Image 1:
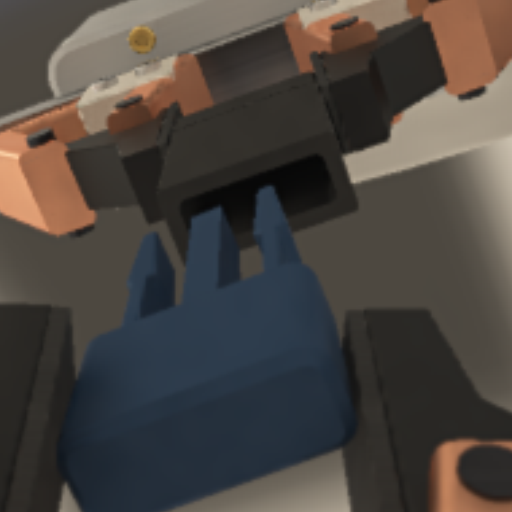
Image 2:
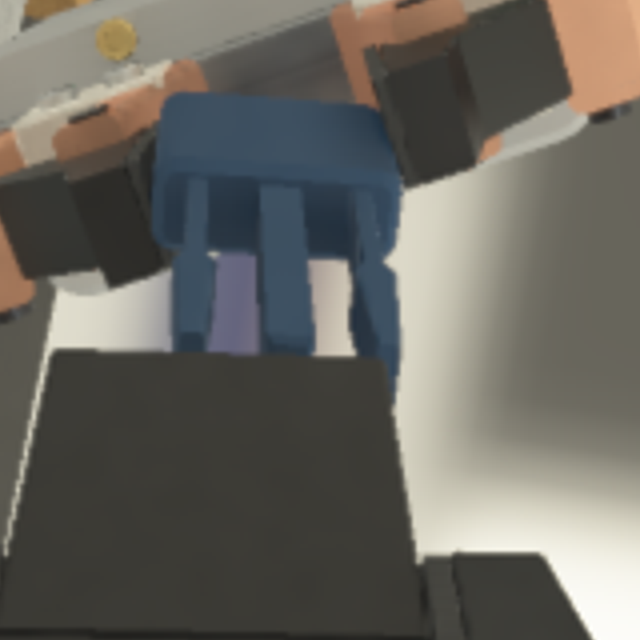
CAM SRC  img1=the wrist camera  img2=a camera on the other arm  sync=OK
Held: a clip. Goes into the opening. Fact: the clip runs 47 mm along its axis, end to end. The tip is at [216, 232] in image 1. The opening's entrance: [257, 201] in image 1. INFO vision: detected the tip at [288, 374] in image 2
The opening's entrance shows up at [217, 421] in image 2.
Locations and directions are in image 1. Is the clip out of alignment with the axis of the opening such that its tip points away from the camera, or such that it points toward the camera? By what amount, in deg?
0 degrees

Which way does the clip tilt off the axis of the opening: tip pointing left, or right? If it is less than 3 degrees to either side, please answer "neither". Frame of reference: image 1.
neither

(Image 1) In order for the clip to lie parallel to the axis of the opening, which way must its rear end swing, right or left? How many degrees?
Left, 1 degree

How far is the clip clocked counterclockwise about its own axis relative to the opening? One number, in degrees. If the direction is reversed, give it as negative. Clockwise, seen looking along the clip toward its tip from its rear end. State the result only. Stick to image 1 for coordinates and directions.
2

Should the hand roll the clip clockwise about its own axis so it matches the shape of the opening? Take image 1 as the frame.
Yes

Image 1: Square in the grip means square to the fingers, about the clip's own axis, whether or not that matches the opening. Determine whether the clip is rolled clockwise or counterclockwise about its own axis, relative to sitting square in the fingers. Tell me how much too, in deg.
Counterclockwise, 24 degrees

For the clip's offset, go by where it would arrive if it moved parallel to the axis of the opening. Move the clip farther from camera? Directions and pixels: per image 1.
No

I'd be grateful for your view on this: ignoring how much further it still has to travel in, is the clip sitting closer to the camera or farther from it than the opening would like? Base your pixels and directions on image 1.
farther

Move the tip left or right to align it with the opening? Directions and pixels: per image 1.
Right
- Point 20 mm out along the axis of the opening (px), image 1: [259, 261]
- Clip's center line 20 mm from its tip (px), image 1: [212, 302]
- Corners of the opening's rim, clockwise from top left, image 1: [176, 202], [321, 151], [338, 200], [195, 249]
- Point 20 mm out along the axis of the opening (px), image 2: [220, 289]
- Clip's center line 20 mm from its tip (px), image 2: [280, 254]
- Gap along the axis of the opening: 6.7 mm
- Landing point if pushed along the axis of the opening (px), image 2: [291, 422]
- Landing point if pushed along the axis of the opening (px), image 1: [217, 214]
